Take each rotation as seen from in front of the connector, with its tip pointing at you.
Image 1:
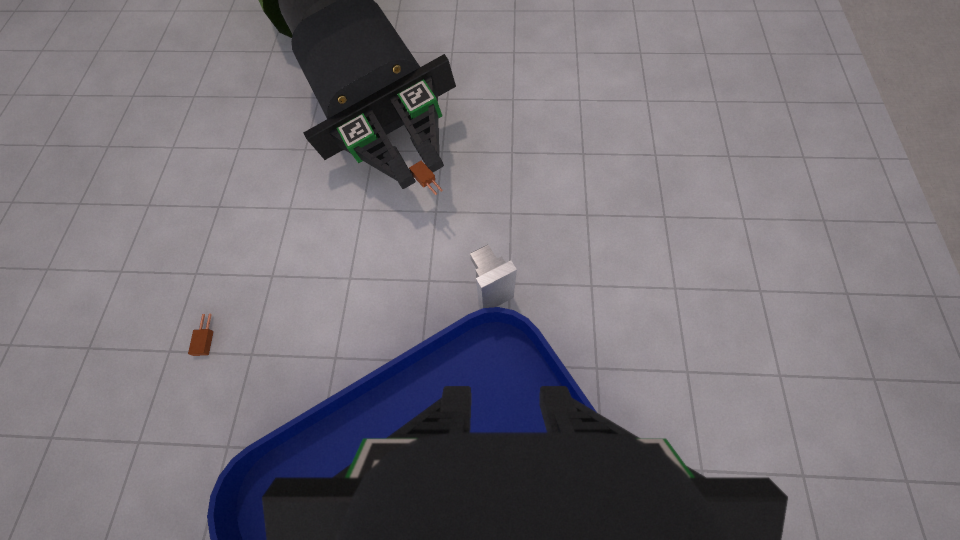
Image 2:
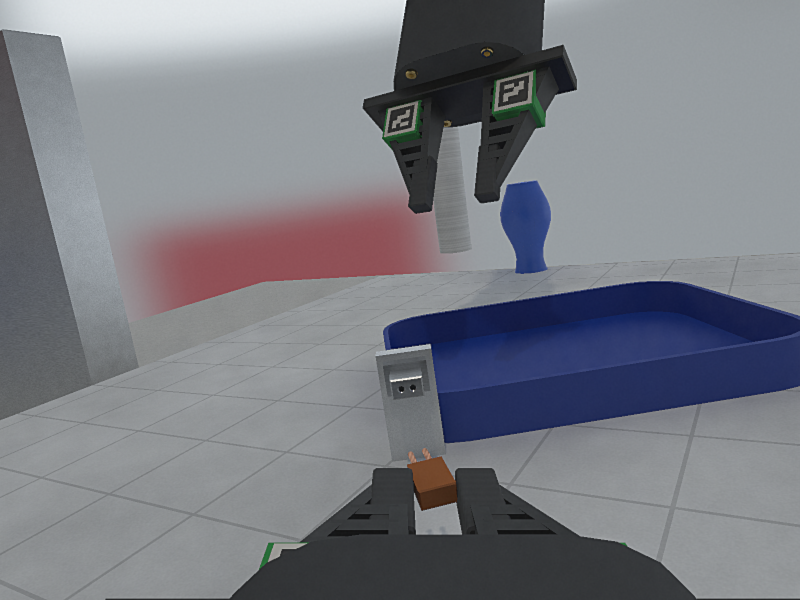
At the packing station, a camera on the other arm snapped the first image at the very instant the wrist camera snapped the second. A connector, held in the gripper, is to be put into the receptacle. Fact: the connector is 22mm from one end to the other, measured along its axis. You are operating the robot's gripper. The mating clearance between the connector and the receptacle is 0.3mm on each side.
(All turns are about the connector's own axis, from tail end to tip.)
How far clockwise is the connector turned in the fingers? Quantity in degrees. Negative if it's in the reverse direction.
10
